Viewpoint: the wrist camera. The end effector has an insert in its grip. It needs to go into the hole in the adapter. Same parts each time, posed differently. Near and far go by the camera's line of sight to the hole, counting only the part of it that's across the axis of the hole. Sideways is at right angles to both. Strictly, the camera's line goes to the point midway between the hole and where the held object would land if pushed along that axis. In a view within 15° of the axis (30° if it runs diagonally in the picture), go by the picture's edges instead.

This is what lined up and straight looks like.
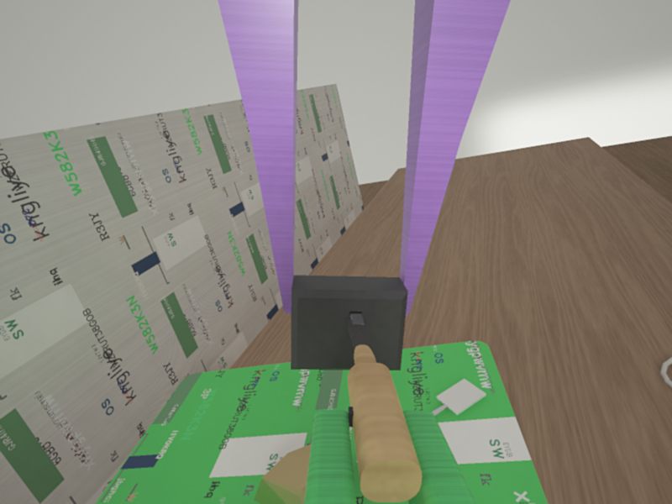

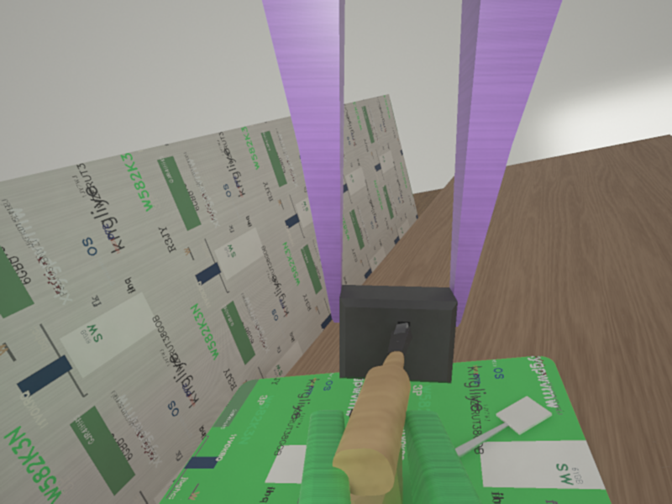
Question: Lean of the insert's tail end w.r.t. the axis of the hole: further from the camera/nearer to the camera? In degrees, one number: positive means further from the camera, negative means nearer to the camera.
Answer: -4

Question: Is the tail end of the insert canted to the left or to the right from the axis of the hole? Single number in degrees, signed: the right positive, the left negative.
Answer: -10

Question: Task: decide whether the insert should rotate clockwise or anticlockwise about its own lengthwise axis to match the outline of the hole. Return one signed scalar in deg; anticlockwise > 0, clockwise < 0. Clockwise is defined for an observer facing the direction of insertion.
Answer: -17

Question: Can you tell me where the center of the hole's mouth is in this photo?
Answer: [403, 327]

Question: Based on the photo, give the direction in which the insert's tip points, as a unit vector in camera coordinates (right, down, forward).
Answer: [0.27, -0.20, 0.94]

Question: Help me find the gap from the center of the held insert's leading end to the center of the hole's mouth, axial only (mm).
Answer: 0.8 mm

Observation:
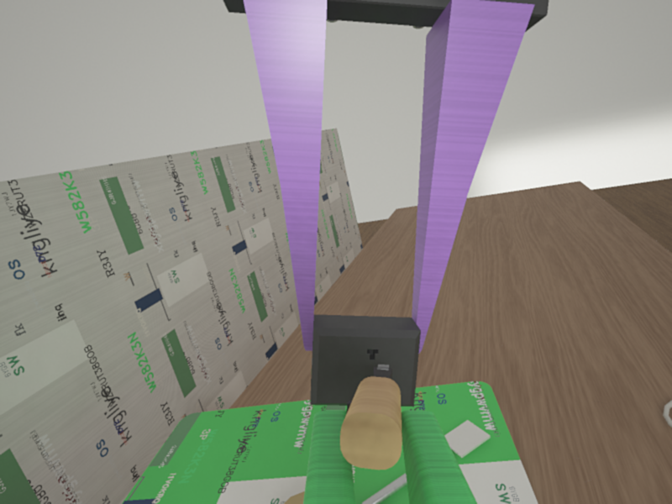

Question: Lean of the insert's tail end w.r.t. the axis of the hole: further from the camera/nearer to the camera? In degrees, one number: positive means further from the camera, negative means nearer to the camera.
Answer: -19

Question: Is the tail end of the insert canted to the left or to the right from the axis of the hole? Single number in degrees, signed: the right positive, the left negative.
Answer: -6

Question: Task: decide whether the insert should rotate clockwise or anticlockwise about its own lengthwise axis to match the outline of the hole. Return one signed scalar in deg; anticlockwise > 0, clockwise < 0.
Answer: -1

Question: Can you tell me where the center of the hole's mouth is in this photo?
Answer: [372, 354]

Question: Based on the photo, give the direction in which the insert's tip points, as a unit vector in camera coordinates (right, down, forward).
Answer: [0.15, 0.11, 0.98]

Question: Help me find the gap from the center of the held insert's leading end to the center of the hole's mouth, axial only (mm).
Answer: 9.4 mm

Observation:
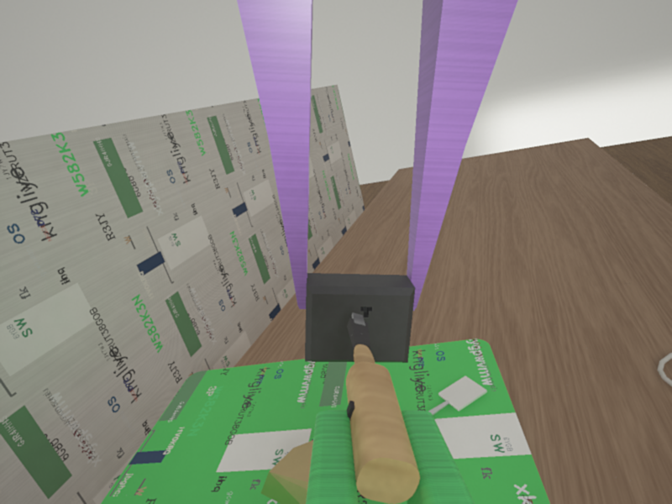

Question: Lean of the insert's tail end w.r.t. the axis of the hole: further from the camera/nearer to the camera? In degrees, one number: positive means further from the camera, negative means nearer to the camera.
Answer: 0

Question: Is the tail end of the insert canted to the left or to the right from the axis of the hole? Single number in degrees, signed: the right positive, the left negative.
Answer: 0

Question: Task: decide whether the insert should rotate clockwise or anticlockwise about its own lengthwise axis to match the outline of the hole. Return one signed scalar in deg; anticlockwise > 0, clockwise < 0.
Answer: 15

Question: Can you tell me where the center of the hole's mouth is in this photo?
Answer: [366, 312]

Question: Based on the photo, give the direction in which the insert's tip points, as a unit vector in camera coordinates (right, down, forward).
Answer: [-0.04, -0.27, 0.96]

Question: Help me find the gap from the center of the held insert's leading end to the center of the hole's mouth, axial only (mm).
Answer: 9.1 mm

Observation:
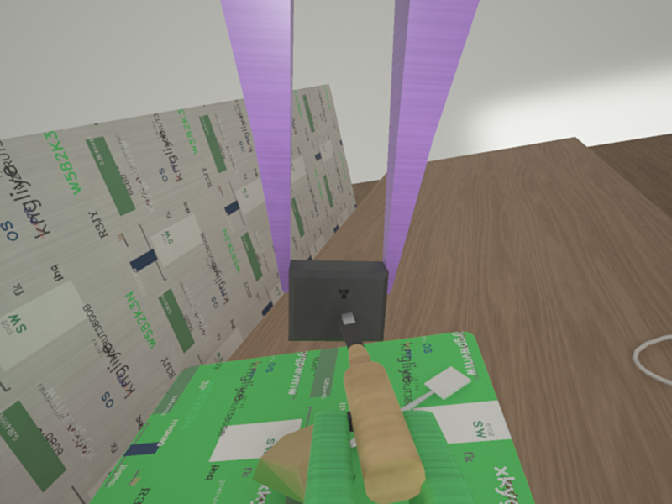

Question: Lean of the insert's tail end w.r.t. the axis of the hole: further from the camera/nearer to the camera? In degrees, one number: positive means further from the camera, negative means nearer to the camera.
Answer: 1

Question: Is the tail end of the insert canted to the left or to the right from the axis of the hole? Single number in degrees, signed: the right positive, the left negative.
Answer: 2

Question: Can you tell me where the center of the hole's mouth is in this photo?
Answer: [344, 294]

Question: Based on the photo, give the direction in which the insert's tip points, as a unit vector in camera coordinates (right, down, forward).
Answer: [-0.10, -0.27, 0.96]

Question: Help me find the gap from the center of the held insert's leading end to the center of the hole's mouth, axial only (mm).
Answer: 23.0 mm

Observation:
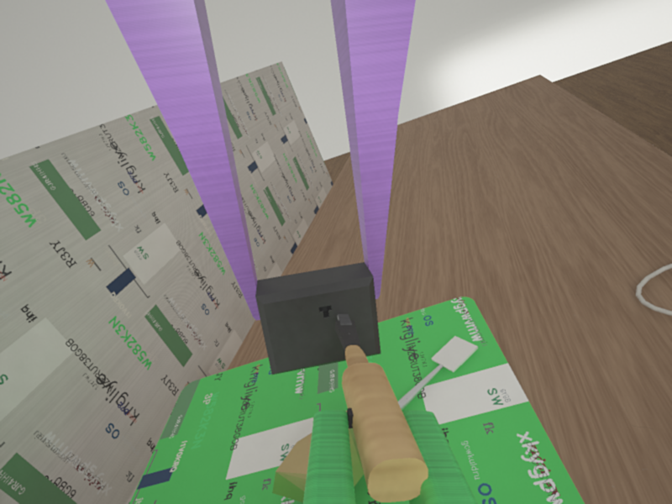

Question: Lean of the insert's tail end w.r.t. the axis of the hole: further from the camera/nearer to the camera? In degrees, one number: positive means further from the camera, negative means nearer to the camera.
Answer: -3

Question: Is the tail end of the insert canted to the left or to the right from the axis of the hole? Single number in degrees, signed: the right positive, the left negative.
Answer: 0

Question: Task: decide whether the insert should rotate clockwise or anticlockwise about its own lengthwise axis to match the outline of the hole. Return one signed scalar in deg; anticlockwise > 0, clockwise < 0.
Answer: 9

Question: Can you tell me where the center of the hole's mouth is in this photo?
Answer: [325, 312]

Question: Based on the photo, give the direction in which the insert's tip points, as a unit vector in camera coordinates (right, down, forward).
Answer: [-0.13, -0.27, 0.95]

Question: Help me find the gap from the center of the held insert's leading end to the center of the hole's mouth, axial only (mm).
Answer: 0.8 mm

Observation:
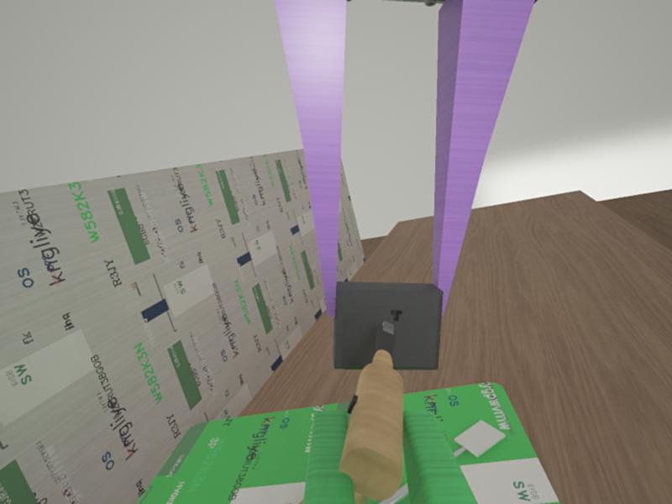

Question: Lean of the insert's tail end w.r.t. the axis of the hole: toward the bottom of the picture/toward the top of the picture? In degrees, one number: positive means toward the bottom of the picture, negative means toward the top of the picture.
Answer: 5

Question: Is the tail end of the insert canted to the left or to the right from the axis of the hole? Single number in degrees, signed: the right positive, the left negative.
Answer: -13

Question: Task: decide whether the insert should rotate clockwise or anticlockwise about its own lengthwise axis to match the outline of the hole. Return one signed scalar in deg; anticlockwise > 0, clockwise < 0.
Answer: 21

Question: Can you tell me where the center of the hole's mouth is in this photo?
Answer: [396, 315]

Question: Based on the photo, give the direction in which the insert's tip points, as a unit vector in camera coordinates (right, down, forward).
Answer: [0.17, -0.21, 0.96]

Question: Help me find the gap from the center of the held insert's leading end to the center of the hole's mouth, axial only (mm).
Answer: 11.1 mm

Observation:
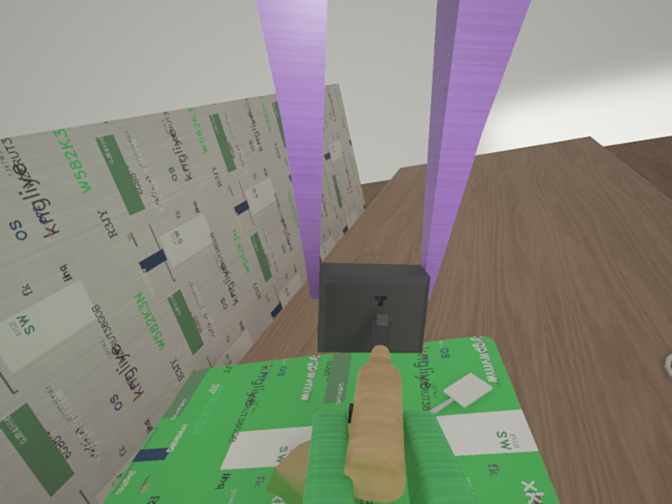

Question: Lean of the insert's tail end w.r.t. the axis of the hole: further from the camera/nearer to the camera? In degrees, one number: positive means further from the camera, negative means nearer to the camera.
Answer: -4

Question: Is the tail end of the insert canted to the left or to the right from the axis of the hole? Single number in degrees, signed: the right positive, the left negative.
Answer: -10

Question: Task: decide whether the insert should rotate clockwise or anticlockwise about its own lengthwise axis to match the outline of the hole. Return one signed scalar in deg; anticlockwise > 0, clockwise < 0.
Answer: 0

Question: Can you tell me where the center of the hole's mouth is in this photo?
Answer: [380, 301]

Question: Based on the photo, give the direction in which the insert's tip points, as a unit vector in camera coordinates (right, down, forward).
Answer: [0.14, -0.27, 0.95]

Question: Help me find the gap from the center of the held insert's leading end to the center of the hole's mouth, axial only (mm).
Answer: 8.4 mm
